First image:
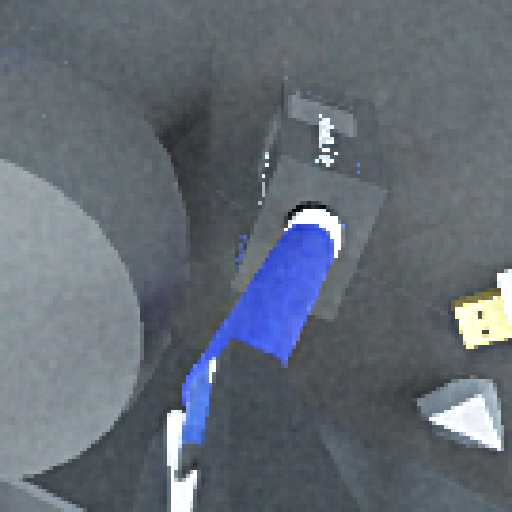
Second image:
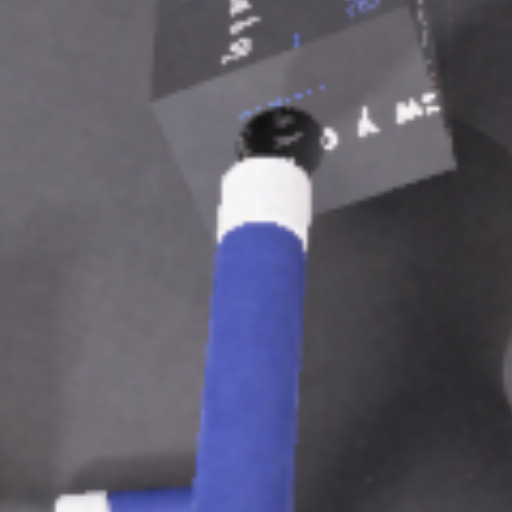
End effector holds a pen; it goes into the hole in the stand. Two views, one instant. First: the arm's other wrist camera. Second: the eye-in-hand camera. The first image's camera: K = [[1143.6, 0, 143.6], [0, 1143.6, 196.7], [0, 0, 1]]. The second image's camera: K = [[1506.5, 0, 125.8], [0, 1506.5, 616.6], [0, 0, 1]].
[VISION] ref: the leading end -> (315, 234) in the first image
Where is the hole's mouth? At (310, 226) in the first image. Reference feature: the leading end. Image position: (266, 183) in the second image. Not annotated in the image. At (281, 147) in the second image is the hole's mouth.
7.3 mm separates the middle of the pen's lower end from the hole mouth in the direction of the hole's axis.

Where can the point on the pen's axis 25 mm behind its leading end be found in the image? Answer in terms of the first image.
(296, 268)

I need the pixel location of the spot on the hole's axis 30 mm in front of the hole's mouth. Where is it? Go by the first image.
(310, 299)

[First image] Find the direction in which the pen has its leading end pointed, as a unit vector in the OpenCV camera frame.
[0.28, -0.21, 0.94]

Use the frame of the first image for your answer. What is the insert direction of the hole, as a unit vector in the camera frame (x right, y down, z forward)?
[0.13, -0.41, 0.90]

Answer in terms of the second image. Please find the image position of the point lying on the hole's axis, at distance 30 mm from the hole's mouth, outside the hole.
(288, 293)

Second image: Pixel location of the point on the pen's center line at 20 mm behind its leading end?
(256, 314)

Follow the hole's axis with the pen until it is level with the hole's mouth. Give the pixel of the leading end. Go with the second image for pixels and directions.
(265, 151)

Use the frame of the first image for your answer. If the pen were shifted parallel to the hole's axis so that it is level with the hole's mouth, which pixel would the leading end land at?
(315, 218)

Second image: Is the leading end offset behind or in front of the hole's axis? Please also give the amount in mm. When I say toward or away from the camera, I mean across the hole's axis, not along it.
0.4 mm behind

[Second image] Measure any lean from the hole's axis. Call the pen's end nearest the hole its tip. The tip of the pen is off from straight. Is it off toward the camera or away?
toward

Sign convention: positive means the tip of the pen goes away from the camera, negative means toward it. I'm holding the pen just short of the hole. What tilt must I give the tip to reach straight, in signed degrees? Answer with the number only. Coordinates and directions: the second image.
14

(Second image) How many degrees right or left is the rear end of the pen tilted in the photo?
5° left.

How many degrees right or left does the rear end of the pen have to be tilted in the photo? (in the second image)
5° right.

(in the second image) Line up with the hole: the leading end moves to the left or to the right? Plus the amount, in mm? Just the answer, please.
2.0 mm right

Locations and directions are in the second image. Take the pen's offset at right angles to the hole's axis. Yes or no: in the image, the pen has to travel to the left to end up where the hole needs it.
No
